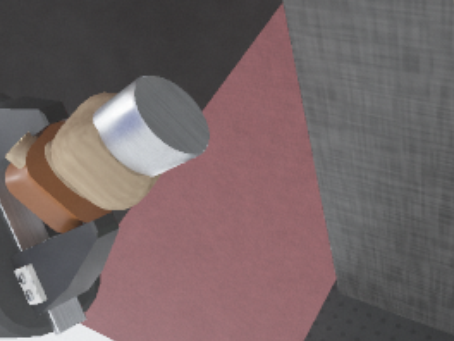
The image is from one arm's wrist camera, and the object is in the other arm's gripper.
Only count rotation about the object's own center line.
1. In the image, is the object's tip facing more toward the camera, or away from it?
Toward
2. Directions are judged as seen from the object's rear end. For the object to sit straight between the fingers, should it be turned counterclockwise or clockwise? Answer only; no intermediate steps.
Counterclockwise
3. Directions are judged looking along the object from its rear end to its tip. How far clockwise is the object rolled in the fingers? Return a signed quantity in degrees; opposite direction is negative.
26.4
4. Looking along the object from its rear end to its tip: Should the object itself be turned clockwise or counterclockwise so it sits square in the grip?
Counterclockwise
